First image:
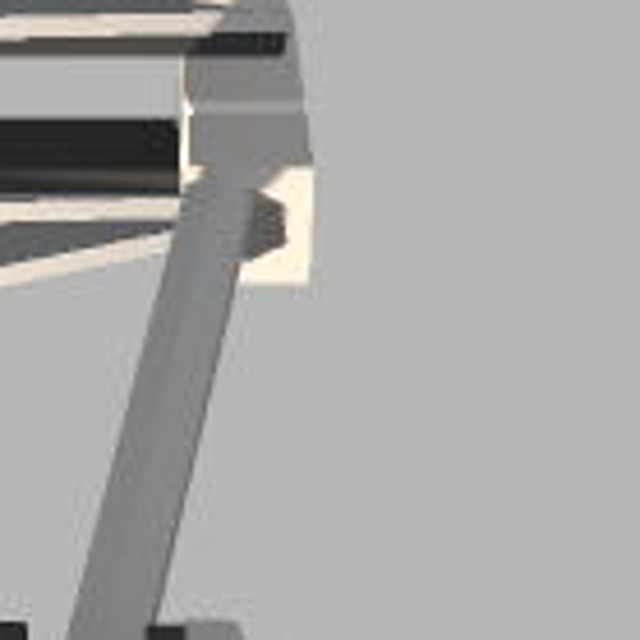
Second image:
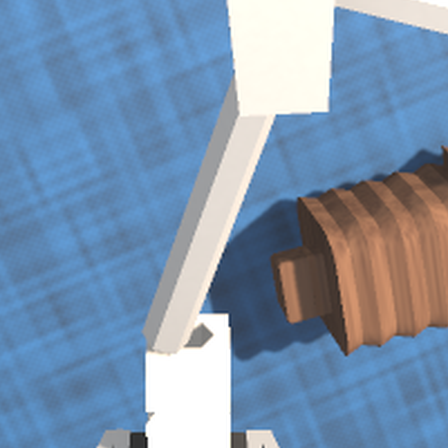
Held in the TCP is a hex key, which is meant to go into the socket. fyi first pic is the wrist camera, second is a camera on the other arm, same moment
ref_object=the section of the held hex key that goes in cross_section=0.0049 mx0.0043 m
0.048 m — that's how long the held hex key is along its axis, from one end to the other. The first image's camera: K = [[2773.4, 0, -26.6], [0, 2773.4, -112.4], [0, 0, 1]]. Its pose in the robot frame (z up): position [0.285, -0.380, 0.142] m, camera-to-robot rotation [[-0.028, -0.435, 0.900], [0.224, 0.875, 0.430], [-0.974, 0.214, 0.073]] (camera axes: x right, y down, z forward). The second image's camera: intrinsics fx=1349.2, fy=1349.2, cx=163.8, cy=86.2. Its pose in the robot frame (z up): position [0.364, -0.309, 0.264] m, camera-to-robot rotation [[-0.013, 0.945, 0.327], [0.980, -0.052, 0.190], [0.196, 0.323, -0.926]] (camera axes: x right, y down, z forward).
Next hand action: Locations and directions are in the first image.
Swing the hex key's tail end 14° to the right and 14° nearer to the camera, pivoting on its tip. Shift the hex key 1.7 mm to the right and 2.7 mm further from the camera. Then guide it straight in.
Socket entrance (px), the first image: (249, 225)
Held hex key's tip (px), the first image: (219, 198)
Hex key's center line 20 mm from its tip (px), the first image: (158, 444)
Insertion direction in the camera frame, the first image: [0.04, -0.42, 0.91]
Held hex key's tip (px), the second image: (164, 338)
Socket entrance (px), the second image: (188, 334)
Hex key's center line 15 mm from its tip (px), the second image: (203, 233)
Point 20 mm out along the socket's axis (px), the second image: (188, 163)
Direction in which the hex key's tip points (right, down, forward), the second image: [-0.25, 0.79, 0.56]
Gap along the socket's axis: 0.8 mm
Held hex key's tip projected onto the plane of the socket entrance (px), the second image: (164, 345)
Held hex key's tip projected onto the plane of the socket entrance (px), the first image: (219, 191)
